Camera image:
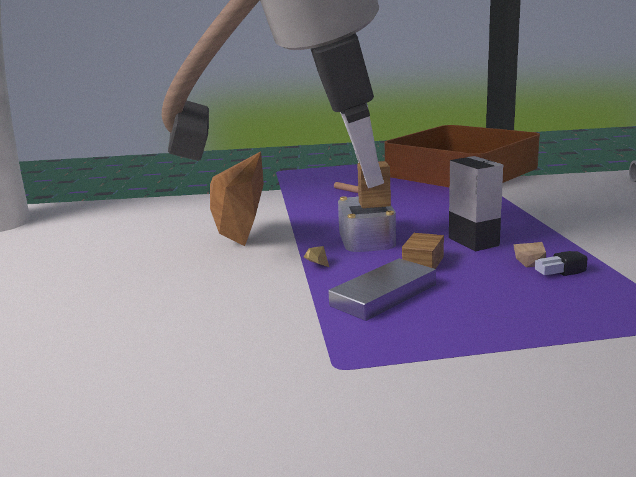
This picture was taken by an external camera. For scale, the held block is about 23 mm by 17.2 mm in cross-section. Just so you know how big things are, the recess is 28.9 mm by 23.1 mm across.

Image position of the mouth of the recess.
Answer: (368, 209)

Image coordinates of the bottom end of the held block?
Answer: (374, 204)

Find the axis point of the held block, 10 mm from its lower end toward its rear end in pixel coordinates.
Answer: (374, 192)

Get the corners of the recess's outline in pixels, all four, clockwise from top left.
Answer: (348, 206), (383, 203), (388, 211), (352, 214)

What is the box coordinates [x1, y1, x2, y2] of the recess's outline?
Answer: [348, 203, 388, 214]

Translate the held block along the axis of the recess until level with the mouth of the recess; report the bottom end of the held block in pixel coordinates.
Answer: (374, 208)

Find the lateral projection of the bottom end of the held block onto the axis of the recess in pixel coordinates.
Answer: (368, 205)

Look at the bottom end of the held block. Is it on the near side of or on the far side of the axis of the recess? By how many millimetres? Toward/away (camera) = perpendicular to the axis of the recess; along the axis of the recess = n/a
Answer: Hard to tell from this view: somewhere between 6 mm to the near side and 6 mm to the far side. I'd look again from closer, or from another side.
